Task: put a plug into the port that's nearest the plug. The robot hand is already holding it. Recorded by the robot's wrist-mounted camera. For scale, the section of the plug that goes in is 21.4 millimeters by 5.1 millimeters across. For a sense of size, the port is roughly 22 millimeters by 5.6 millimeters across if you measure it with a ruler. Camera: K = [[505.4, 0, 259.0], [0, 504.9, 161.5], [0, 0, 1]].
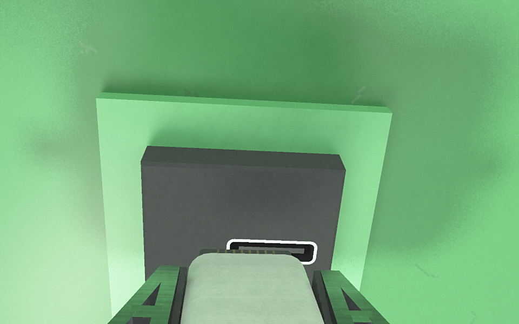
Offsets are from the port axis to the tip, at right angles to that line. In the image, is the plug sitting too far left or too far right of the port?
Left
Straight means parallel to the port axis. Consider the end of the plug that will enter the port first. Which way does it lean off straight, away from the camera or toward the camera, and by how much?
Away from the camera, 11°
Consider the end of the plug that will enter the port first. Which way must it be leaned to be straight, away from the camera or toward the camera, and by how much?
Toward the camera, 11°
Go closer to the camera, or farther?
Farther.
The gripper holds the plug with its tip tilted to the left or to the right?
The tip is tilted to the left.
